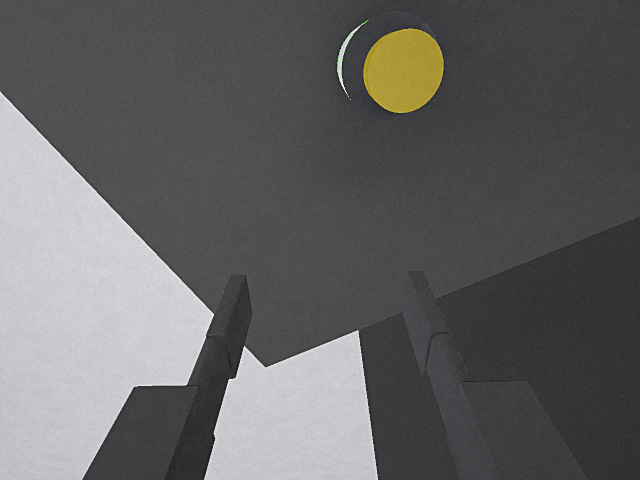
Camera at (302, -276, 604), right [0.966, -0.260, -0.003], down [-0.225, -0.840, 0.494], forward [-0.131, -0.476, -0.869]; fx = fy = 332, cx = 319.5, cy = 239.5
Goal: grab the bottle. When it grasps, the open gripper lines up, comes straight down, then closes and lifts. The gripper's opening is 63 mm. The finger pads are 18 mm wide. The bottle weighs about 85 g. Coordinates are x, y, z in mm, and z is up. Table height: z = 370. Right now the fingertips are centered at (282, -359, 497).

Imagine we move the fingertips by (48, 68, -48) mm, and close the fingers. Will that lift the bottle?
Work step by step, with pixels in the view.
Open fingertips: (319, 75) and (471, 70)
Their height above the table: 80 mm
Way in: clear.
The fingers overlap it by 17 mm from their tips.
Width at the pads: 27 mm
Once gripped, the pads press on it head-on.
Weight: about 85 g
Center of mass: (382, 67), 1 mm horizontally from the middle of where it's gripped
The pads can hold that.
Answer: Yes

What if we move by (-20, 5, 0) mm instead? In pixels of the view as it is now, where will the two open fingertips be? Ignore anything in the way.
(199, 295) and (352, 292)

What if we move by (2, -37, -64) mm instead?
(292, 273) and (392, 271)
